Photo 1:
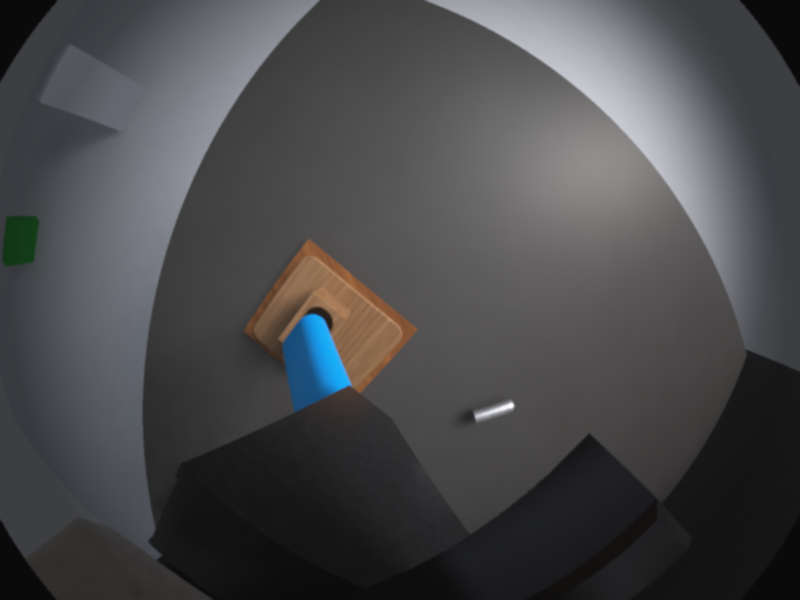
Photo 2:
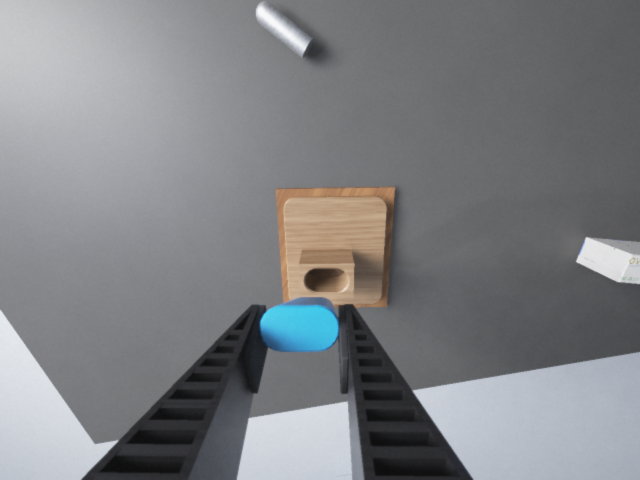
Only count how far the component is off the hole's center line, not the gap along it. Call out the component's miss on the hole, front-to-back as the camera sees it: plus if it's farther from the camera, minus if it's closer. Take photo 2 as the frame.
+1 mm

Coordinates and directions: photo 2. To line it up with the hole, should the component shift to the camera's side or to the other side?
the camera's side

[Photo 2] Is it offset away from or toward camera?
Away

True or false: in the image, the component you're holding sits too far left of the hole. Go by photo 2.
True

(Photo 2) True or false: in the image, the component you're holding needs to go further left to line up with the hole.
False

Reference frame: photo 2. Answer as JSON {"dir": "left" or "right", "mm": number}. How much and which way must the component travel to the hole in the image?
{"dir": "right", "mm": 9}

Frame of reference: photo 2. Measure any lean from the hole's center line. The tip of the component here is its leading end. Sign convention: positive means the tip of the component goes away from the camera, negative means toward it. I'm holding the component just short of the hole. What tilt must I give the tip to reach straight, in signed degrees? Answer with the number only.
-28.3
